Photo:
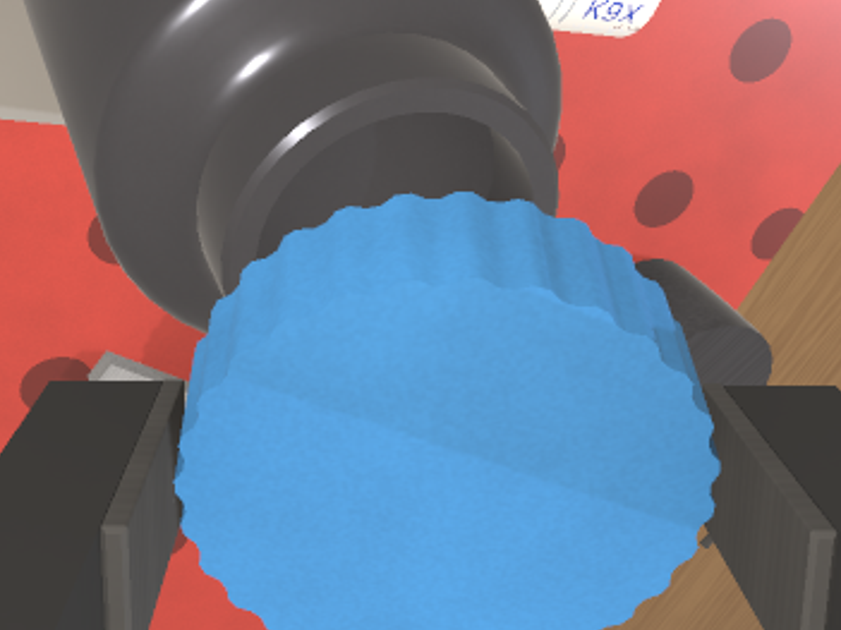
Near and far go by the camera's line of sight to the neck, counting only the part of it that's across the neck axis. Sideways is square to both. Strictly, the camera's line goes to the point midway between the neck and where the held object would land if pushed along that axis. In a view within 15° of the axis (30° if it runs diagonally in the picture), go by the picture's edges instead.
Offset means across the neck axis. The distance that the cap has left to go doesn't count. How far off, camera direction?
6.3 mm too close to the camera.
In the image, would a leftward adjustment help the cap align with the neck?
No
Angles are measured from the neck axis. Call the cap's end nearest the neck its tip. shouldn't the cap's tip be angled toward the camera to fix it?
yes
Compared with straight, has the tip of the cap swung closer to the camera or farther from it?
farther
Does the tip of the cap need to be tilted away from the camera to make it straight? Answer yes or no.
no
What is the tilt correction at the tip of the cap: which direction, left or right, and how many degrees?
Left, 17°
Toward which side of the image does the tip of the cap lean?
Right
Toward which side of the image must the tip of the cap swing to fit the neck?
Left
